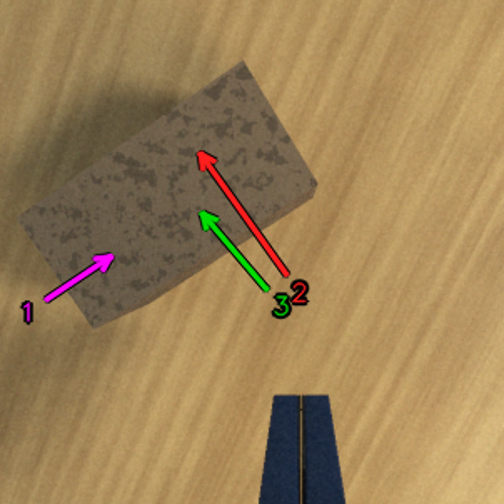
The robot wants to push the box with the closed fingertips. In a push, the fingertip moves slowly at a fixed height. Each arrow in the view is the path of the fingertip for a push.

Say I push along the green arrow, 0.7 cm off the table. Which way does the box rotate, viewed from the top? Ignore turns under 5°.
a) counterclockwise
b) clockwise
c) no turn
c
